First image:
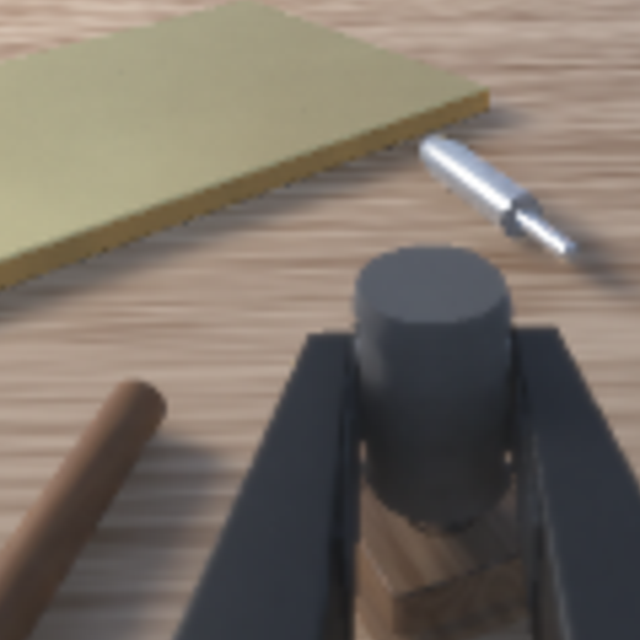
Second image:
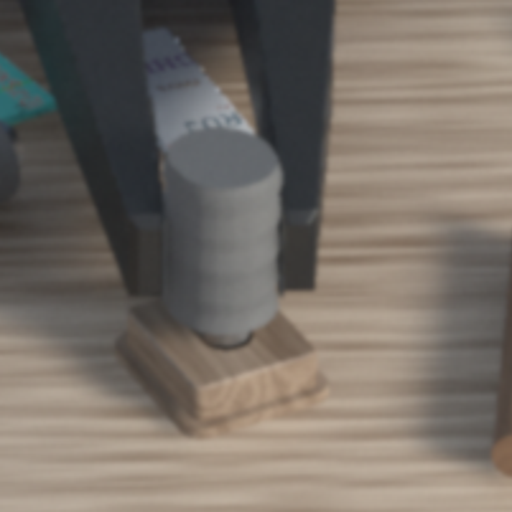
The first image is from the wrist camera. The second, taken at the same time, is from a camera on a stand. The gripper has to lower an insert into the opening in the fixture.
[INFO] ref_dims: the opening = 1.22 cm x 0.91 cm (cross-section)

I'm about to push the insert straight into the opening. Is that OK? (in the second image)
Yes. It's lined up and straight, so slide it straight in.
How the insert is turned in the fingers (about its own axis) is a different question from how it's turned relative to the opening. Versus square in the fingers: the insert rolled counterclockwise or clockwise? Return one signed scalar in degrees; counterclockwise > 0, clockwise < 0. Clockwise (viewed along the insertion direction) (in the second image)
24
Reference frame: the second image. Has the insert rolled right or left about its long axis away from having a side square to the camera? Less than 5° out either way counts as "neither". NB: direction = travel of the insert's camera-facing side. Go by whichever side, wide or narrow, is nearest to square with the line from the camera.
Right
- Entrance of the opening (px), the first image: x=436, y=505
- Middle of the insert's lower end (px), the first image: x=438, y=505
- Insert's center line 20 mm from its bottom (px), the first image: x=434, y=378
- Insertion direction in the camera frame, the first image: [0.03, 0.87, 0.49]
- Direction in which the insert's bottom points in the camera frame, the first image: [0.03, 0.87, 0.49]
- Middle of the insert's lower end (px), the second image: x=219, y=328
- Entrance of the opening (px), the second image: x=221, y=329
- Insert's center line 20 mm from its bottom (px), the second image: x=221, y=227
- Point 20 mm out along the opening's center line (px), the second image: x=222, y=229
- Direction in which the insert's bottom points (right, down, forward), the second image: [-0.04, 0.83, 0.55]
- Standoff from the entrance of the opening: 0 mm
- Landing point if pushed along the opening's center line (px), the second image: x=219, y=328
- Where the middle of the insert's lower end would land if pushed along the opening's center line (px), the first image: x=438, y=506
